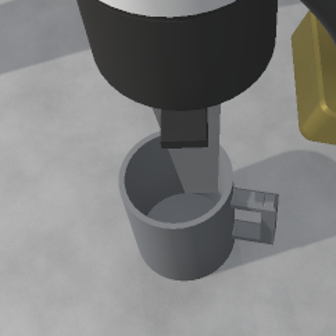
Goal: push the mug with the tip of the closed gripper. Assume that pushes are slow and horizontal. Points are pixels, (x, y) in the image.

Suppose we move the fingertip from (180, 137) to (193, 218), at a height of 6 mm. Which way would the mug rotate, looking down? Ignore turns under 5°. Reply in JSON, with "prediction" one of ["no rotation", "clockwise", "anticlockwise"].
{"prediction": "no rotation"}
